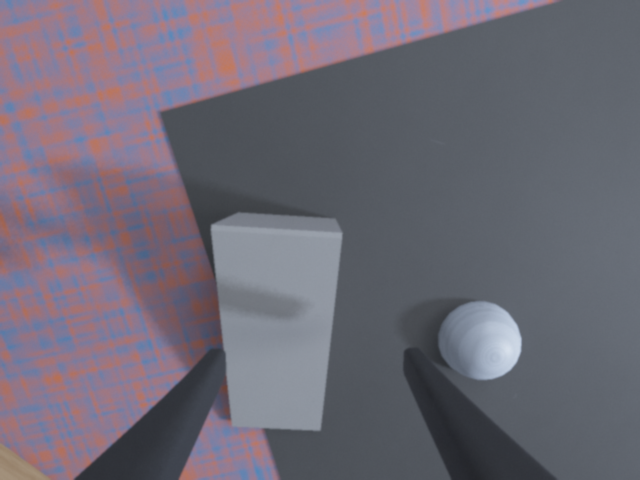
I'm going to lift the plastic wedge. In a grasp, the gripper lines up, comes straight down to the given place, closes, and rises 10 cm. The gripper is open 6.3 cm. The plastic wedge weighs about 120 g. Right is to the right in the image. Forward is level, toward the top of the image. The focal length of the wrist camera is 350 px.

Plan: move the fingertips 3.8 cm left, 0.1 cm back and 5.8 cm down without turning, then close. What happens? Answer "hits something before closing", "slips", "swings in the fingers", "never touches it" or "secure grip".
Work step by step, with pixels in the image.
Open fingertips: (180, 306) and (302, 306)
Their height above the table: -0.5 cm
Way in: a finger hits the plastic wedge at (307, 324).
Answer: hits something before closing

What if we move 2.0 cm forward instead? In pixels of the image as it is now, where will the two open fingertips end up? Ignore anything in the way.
(223, 307) and (405, 306)

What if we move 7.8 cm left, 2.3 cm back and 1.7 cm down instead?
(49, 393) and (202, 392)

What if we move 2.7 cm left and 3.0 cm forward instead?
(143, 281) and (329, 280)
